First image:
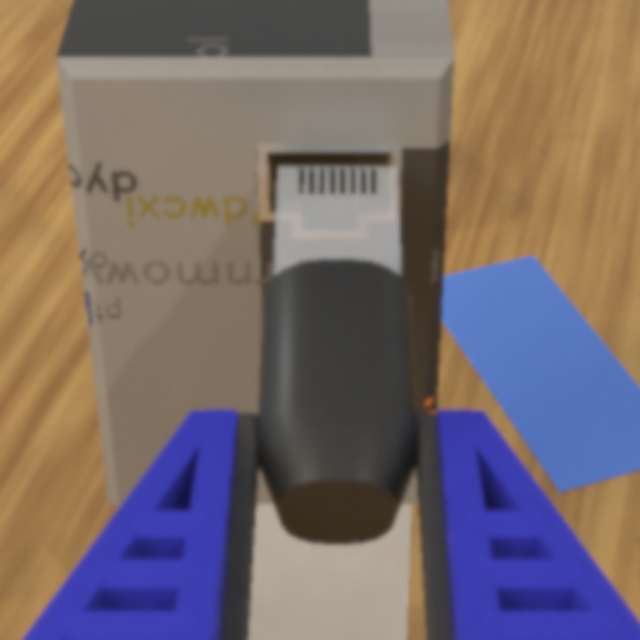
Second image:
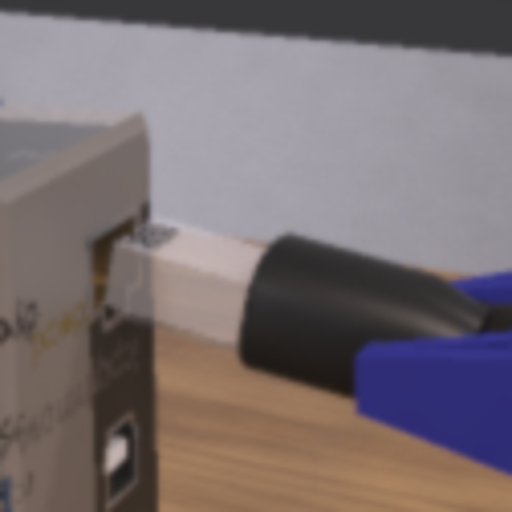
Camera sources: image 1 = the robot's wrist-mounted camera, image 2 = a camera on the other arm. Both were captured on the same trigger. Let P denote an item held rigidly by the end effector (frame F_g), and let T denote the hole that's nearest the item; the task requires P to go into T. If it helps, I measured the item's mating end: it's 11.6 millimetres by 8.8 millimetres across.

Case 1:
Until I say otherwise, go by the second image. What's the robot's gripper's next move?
Swing the item's rear end 11° up in the image and 3° toward the camera, pivoting on its tip. Shift the item 1 mm toward the camera. Then push it straight in.
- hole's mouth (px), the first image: [329, 182]
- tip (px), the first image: [337, 189]
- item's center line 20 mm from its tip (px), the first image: [337, 346]
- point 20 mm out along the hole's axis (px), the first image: [328, 306]
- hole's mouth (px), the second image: [114, 261]
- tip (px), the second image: [128, 259]
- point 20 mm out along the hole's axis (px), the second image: [298, 276]
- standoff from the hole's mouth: 1 mm
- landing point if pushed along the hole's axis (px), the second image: [117, 258]
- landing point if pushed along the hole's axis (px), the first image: [337, 182]

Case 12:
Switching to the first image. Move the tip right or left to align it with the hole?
left

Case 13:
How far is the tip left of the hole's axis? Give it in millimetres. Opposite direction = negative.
-1

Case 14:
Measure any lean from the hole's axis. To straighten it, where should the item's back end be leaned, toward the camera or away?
It should be leaned toward the camera.

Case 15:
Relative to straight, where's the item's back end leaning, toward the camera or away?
It's leaning away from the camera.

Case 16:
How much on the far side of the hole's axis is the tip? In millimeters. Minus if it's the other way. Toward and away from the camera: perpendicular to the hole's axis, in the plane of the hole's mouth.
0
